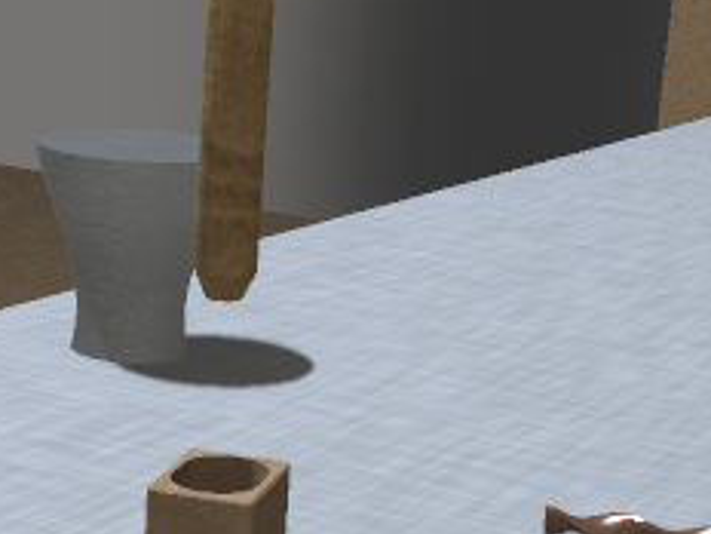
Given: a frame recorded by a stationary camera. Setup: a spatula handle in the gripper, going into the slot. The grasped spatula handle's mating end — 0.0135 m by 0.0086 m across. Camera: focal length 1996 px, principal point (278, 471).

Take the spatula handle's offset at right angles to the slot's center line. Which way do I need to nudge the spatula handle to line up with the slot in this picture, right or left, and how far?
Right, 1.0 mm
